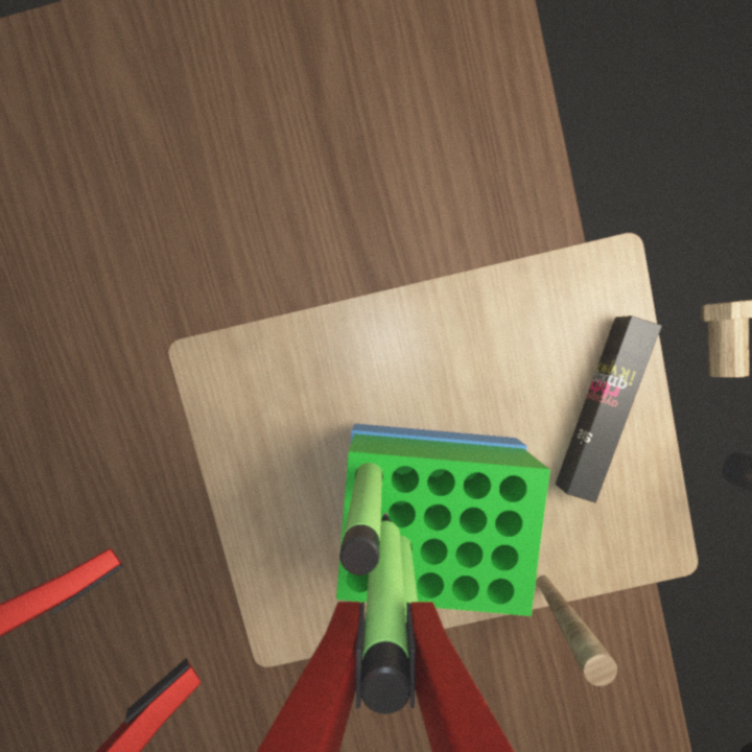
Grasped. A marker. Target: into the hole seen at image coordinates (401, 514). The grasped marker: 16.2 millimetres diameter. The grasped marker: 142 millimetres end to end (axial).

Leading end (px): (385, 514)
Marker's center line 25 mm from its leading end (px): (385, 531)
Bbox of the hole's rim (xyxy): [387, 500, 415, 527]
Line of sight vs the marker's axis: 22.5°
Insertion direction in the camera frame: [0.00, -0.10, 1.00]
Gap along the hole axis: 0.1 mm
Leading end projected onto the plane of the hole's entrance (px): (385, 513)
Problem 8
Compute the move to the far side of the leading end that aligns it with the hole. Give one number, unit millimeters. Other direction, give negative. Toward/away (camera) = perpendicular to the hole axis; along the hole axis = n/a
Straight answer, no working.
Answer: 0.7
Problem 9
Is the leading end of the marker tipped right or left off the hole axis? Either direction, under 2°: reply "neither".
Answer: neither
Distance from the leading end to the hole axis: 10.4 mm
